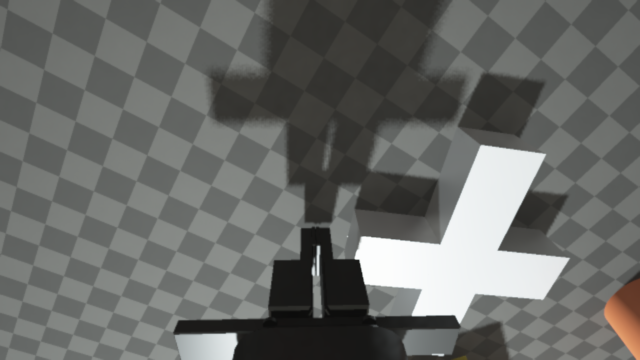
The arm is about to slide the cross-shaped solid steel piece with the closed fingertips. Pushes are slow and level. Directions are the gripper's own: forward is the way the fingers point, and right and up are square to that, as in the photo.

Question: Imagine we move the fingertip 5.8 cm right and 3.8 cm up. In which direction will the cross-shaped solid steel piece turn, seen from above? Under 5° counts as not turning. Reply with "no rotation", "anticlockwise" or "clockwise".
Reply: clockwise

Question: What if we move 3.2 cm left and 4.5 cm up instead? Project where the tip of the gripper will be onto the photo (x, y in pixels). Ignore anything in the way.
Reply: (246, 160)

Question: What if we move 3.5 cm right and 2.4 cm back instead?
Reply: (392, 272)
